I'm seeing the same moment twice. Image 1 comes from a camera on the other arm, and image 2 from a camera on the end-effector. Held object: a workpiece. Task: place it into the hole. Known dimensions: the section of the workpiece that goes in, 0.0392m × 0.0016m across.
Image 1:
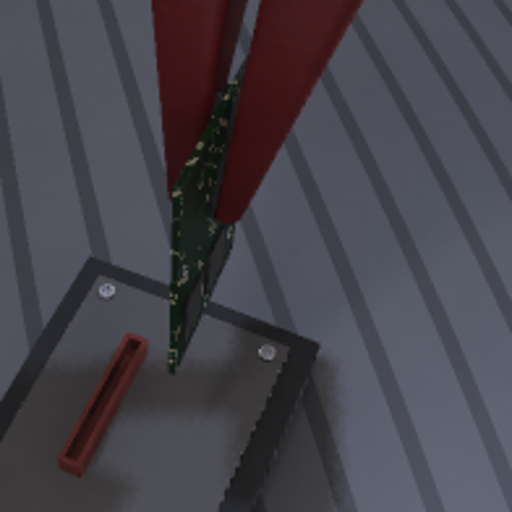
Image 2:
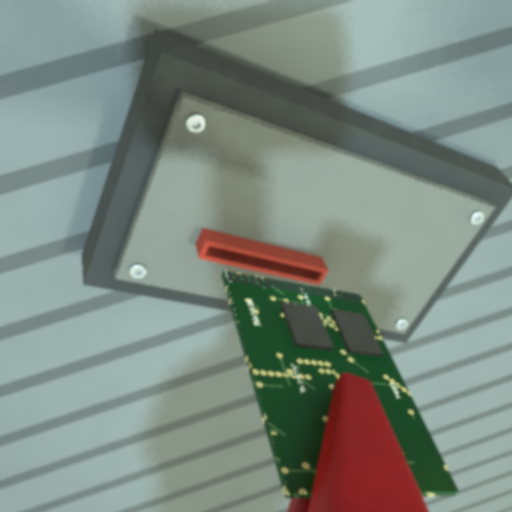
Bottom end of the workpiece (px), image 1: (201, 308)
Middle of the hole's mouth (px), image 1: (103, 397)
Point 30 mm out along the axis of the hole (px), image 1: (97, 340)
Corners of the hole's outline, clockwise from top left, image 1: (129, 337), (141, 342), (76, 461), (64, 456)
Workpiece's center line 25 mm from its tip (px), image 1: (206, 244)
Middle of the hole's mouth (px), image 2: (266, 264)
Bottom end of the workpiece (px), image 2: (294, 284)
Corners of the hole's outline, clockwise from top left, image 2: (209, 245), (322, 272), (318, 281), (204, 255)
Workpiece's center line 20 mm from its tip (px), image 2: (316, 338)
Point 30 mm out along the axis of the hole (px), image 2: (289, 326)
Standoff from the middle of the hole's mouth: 0.0411 m
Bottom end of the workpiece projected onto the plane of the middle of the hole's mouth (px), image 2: (259, 197)
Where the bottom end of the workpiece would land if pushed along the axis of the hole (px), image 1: (195, 390)
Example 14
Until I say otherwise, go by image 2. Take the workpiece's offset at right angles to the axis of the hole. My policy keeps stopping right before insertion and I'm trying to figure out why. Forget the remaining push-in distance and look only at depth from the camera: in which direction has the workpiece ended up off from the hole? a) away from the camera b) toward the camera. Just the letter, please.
b
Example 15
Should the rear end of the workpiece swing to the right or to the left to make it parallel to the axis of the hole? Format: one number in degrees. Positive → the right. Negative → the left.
0.0
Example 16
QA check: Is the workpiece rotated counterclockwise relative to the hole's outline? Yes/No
Yes
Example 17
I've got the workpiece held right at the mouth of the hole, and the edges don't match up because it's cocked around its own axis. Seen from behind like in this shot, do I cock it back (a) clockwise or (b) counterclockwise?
a
